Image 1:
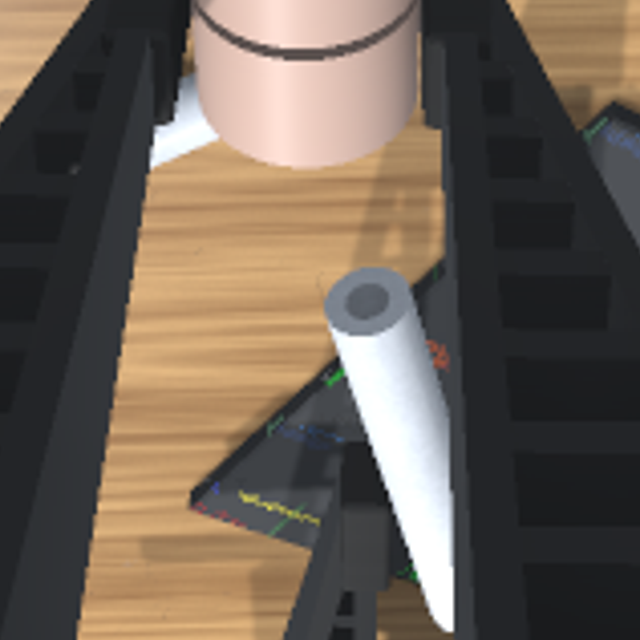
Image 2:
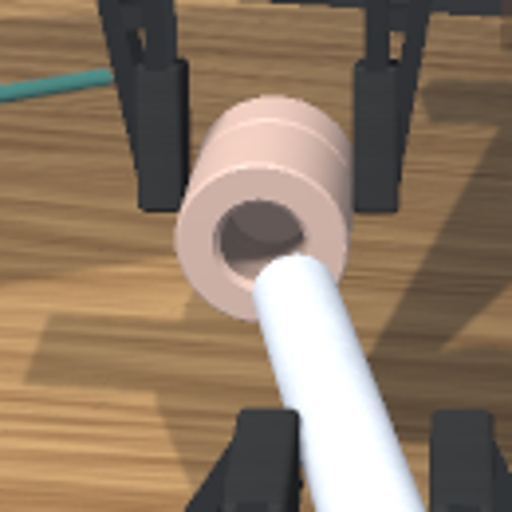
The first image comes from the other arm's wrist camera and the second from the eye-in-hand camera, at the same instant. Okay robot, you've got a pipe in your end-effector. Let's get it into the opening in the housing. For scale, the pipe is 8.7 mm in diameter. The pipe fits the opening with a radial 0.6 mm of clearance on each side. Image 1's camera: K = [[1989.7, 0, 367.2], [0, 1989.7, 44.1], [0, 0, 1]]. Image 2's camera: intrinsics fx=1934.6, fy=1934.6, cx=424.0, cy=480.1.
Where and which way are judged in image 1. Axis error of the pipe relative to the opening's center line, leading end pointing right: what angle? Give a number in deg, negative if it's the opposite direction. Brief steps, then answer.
Leading end at [367, 301]
30 mm back along its center line: [424, 474]
If it were straight, that would be at [366, 475]
The difference has a component of 58.3 px right
At about 9.24 px/mm, that's 58.3 / 9.24 = 6.3 mm
Its tail end leans asin(6.3 / 30) = 12° that way, so its leading end points left
=> -12
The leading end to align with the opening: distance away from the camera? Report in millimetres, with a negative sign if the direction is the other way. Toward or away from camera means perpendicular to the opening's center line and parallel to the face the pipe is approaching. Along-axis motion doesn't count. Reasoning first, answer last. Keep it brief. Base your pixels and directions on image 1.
Image 1: leading end at [367, 301], opening at [308, 89]
Image 2: leading end at [294, 293], opening at [262, 246]
Let g be the gap along the axis, d the offset away from image 1's camera, and s the offset to the right in image 1
s ≈ 5.4 mm
In image 1 it looks 20.9 mm out along the axis: 0.7 g - 0.71 d + 0.02 s = 20.9
In image 2 it looks 4.0 mm out along the axis: 0.41 g + 0.89 d - 0.18 s = 4.0
Solving: g = 24.1 mm, d = -5.5 mm
=> +5.5
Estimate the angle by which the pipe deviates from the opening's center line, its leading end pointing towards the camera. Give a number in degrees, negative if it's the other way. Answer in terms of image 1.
-1
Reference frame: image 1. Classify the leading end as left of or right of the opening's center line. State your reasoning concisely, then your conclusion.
Leading end at [367, 301], opening at [308, 89]
Gap along the axis ≈ 24.0 mm
Pushed straight in, it lands at [368, 132]
Its miss has a component of 60.1 px right
Scale that way ≈ 11.06 px/mm
Offset = 60.1 / 11.06 = 5.4 mm
=> Right
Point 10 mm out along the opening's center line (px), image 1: [309, 163]
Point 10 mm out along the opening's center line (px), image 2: [254, 283]
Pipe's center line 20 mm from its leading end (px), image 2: [324, 380]
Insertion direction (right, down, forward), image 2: [0.01, -0.51, 0.86]
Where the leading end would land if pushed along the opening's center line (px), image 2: [309, 204]
